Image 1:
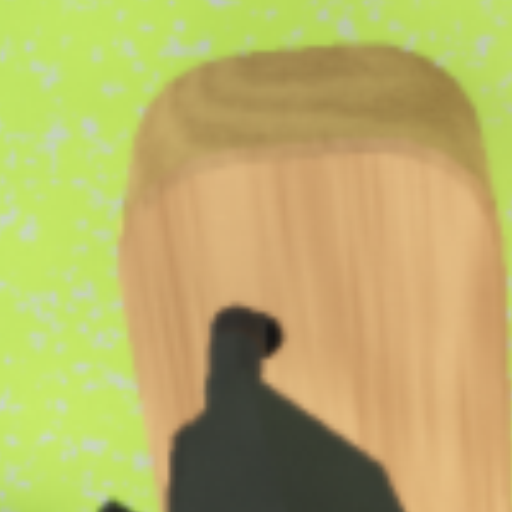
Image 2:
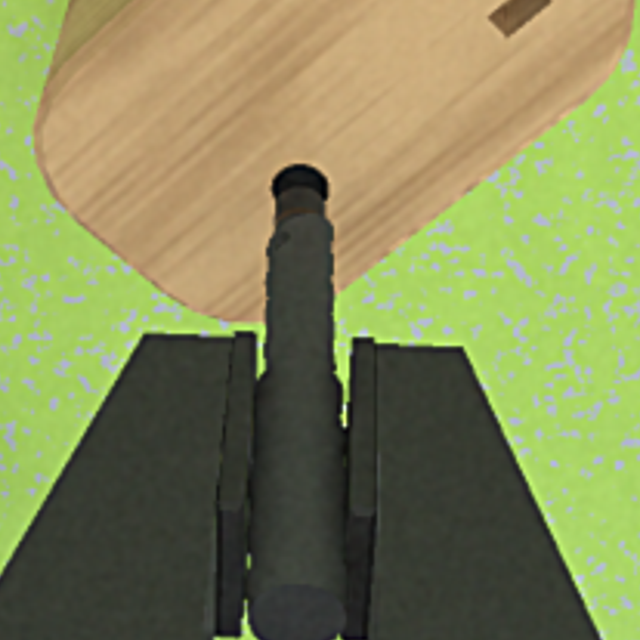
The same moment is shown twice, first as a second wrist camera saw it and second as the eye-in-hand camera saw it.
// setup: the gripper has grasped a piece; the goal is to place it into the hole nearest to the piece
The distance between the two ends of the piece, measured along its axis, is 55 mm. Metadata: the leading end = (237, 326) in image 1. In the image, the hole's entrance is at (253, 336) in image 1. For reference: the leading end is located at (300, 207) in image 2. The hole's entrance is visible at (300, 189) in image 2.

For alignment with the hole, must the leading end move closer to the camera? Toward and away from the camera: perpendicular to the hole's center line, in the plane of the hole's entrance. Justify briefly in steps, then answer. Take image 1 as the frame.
Image 1: leading end at (237, 326), hole at (253, 336)
Image 2: leading end at (300, 207), hole at (300, 189)
Let g be the gap along the axis, d the offset away from image 1's camera, and s the offset to the right in image 1
s ≈ -1.5 mm
In image 1 it looks -0.9 mm out along the axis: 0.54 g + 0.84 d + 0.01 s = -0.9
In image 2 it looks 1.7 mm out along the axis: 0.52 g - 0.54 d - 0.66 s = 1.7
Solving: g = 0.2 mm, d = -1.2 mm
=> no
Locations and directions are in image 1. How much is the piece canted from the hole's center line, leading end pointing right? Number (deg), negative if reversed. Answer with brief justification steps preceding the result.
Leading end at (237, 326)
10 mm back along its center line: (233, 389)
If it were straight, that would be at (235, 388)
The difference has a component of 2.0 px left
At about 11.58 px/mm, that's 2.0 / 11.58 = 0.2 mm
Its tail end leans asin(0.2 / 10) = 1° that way, so its leading end points right
=> 1
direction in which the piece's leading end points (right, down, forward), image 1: [0.00, -0.63, 0.78]
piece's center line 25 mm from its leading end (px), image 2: (298, 367)
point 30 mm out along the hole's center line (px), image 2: (290, 383)
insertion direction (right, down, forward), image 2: [-0.02, -0.61, 0.79]
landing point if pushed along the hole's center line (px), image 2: (300, 206)
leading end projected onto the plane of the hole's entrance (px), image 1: (237, 325)
